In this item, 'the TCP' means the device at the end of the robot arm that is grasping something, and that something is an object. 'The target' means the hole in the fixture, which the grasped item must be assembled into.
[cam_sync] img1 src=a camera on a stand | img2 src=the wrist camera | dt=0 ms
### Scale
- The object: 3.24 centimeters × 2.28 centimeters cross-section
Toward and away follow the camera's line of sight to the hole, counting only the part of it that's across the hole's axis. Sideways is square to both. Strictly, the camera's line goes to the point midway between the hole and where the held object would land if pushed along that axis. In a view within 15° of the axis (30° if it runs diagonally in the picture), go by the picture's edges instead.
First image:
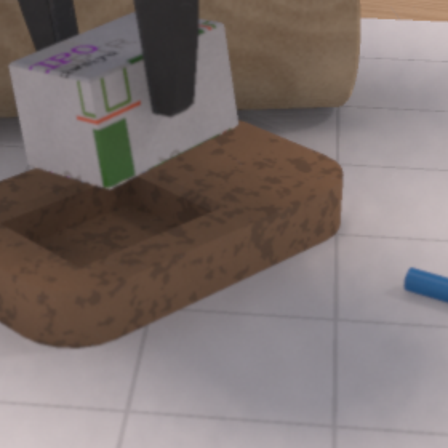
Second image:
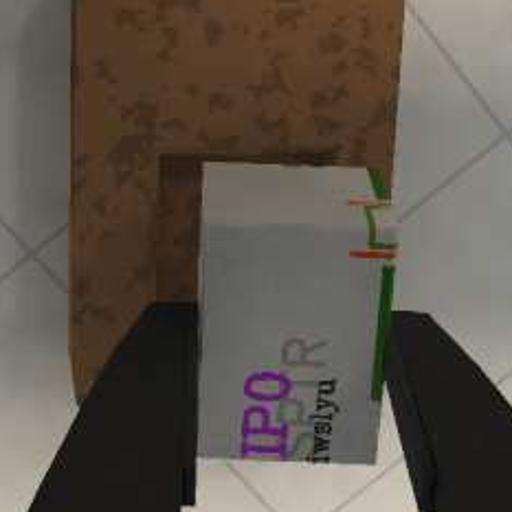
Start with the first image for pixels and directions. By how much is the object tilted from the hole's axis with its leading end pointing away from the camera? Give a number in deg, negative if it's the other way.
-3

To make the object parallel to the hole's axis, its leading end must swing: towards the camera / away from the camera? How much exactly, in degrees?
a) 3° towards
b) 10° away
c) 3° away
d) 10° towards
c

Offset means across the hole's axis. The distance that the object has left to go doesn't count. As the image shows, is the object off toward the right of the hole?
Yes

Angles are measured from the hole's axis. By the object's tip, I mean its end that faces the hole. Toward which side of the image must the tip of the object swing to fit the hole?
Left

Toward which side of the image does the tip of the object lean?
Right

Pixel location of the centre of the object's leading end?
[134, 146]

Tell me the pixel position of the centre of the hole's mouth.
[107, 211]

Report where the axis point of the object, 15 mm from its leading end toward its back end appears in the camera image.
[121, 71]

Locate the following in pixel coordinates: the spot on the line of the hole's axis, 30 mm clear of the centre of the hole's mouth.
[106, 62]

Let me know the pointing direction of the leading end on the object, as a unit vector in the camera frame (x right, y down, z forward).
[0.16, 0.92, 0.36]

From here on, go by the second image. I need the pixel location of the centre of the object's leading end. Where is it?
[283, 275]

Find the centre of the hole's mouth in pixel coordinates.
[239, 268]

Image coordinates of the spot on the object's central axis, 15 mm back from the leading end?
[289, 327]

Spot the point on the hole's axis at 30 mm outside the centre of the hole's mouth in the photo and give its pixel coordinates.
[282, 352]

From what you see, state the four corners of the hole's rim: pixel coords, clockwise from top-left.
[160, 157], [327, 156], [314, 372], [154, 376]

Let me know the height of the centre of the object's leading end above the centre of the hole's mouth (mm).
13

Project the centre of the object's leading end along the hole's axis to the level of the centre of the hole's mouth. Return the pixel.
[264, 243]

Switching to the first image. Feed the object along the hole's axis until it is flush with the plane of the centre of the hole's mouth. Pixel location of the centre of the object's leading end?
[134, 211]
